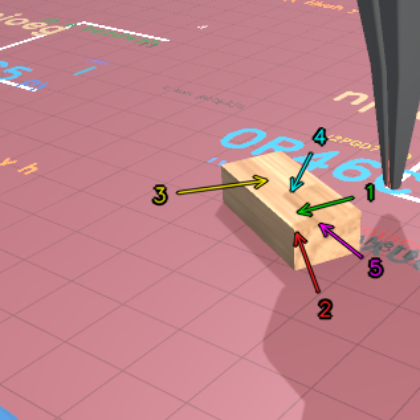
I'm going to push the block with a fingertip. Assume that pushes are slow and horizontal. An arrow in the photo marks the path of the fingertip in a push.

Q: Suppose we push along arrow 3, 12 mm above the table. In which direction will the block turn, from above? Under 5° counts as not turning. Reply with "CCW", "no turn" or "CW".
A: CW
